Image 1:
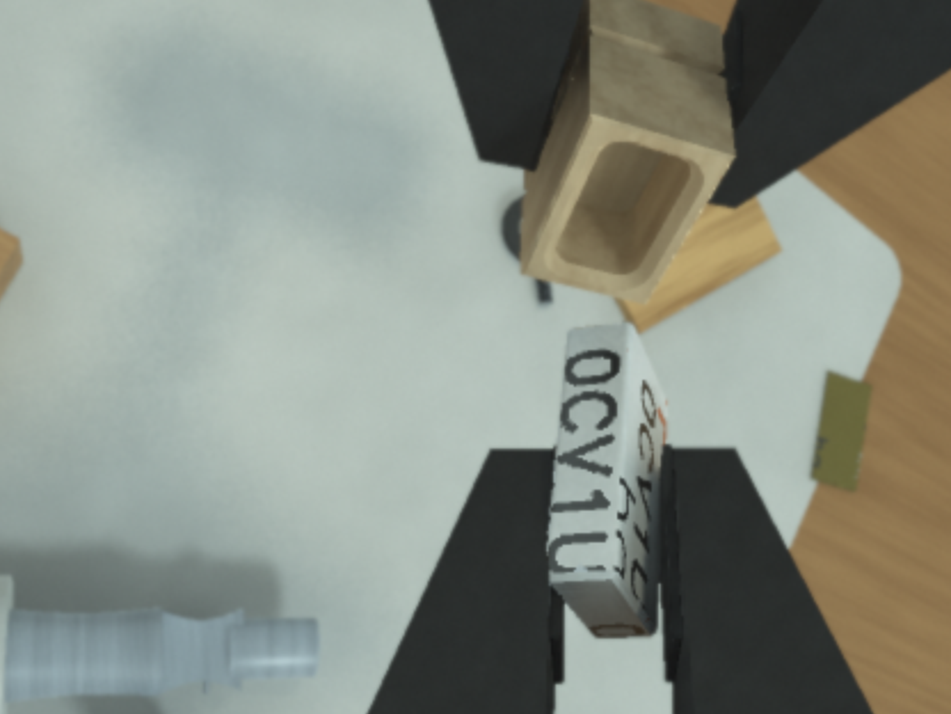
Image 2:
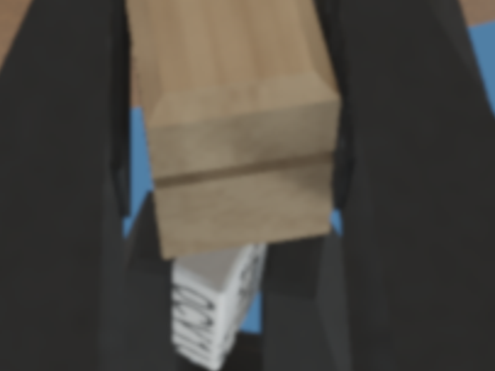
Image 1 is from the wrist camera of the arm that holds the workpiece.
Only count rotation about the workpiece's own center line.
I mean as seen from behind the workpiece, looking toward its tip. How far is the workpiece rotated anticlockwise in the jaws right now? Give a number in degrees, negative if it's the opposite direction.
17
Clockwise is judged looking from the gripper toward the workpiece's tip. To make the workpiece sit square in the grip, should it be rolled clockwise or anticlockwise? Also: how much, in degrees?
clockwise, 17 degrees
